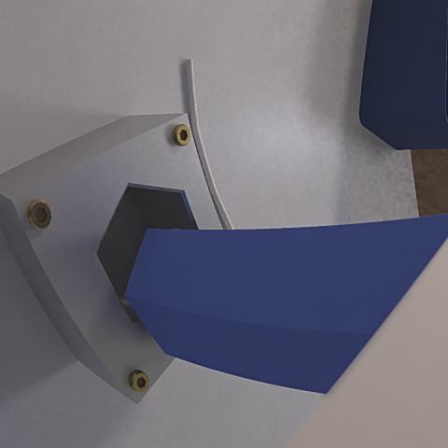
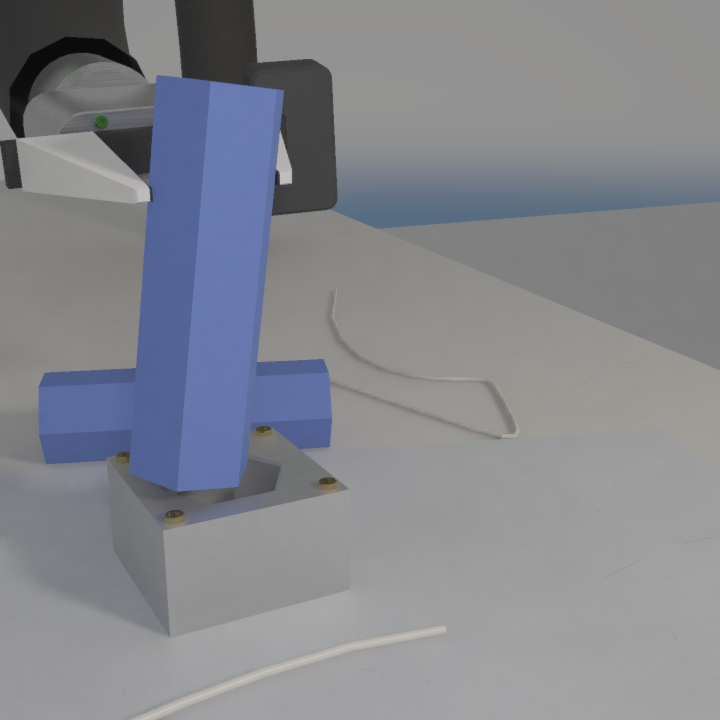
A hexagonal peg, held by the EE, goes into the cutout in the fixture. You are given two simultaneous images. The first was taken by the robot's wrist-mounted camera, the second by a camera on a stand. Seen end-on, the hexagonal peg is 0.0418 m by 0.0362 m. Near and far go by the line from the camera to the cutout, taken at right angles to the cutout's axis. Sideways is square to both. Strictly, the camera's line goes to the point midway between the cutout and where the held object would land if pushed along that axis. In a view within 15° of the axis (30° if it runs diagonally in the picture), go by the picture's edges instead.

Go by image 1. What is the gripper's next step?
Tilt the hexagonal peg's rear end 6° down in the image and 5° away from the camera, pivoting on its tip. Shift the hexagonal peg 8.3 mm up in the image and 8.1 mm toward the camera. Then slide it straight in.
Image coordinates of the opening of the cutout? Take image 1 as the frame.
[156, 253]
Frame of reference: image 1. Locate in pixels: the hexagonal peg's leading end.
[180, 289]
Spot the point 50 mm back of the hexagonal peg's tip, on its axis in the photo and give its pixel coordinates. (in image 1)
[309, 303]
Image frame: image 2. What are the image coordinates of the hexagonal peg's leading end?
[189, 469]
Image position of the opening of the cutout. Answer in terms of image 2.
[222, 476]
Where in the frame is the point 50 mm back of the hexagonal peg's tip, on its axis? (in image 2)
[201, 325]
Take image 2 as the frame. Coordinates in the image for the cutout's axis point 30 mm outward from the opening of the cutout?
[219, 393]
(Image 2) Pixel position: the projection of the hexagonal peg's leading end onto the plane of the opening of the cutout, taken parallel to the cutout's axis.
[190, 481]
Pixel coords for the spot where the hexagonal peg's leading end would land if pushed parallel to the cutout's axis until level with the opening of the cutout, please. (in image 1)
[171, 286]
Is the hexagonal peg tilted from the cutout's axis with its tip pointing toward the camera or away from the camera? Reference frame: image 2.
Toward
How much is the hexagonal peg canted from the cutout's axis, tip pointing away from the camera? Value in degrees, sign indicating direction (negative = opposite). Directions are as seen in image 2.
-2
